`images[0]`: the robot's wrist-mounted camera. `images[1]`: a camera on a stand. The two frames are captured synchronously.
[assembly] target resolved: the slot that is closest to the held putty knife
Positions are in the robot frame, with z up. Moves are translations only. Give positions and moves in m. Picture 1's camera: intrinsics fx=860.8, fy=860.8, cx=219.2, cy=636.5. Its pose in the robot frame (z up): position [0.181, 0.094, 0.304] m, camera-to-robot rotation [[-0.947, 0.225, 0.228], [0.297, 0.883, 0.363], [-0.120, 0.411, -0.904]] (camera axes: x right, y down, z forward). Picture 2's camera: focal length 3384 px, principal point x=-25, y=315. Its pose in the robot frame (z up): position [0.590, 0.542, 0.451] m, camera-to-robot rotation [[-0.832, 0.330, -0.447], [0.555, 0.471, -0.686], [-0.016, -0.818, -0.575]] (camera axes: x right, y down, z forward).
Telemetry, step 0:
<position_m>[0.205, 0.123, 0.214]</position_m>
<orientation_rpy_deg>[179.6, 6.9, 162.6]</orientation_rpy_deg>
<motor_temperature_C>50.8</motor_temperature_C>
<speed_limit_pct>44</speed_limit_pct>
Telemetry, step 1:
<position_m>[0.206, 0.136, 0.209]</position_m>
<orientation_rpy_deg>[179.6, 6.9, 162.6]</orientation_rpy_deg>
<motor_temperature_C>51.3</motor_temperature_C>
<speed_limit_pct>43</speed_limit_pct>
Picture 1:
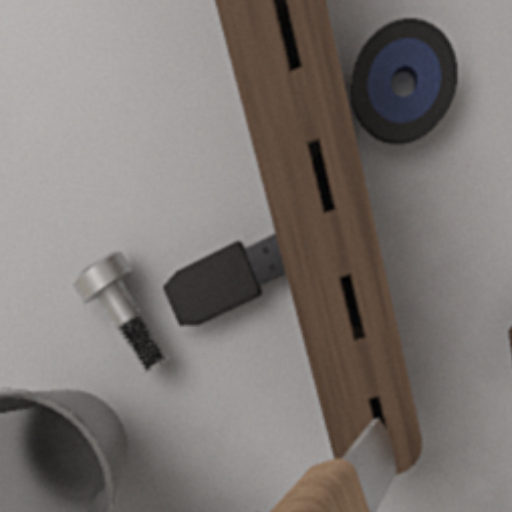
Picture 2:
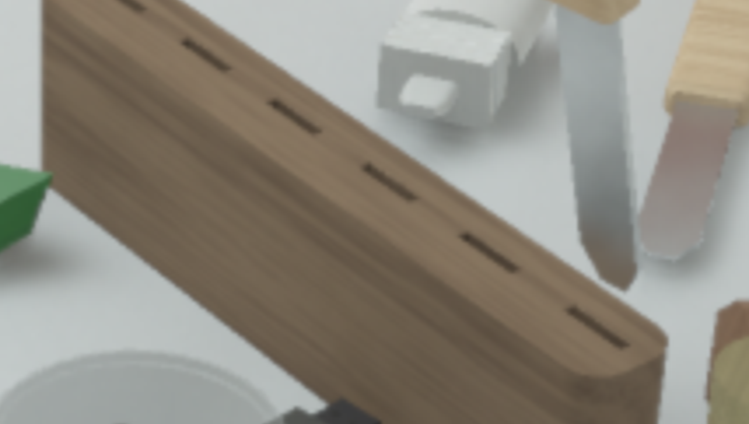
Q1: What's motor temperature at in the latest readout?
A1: 51.3 C
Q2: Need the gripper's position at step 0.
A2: [0.205, 0.123, 0.214]
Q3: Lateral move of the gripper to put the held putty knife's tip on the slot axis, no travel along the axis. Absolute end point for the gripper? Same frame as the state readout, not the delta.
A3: [0.207, 0.134, 0.209]
